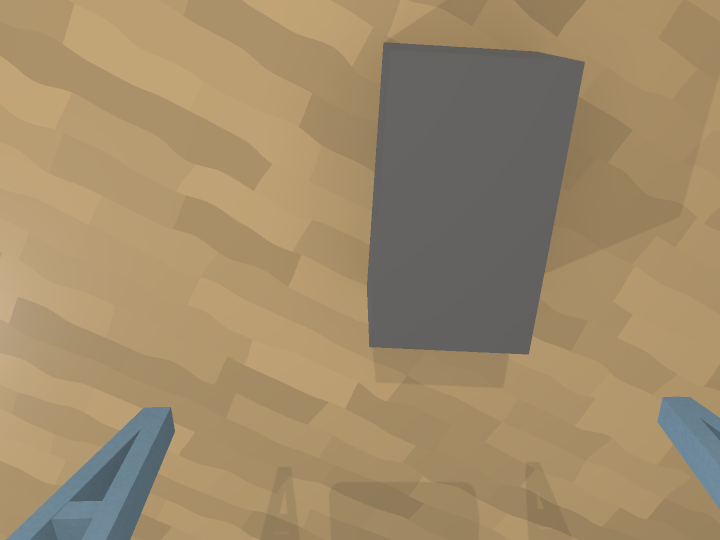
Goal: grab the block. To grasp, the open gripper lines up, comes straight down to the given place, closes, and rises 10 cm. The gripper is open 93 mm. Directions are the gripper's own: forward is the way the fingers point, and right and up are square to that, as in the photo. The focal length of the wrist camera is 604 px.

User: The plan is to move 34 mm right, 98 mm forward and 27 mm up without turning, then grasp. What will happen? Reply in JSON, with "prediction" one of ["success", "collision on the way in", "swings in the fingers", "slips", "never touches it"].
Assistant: {"prediction": "success"}

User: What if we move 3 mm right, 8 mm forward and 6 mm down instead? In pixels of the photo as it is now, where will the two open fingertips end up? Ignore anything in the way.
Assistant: (204, 418) and (653, 409)

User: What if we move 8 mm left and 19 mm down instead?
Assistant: (147, 496) and (605, 487)
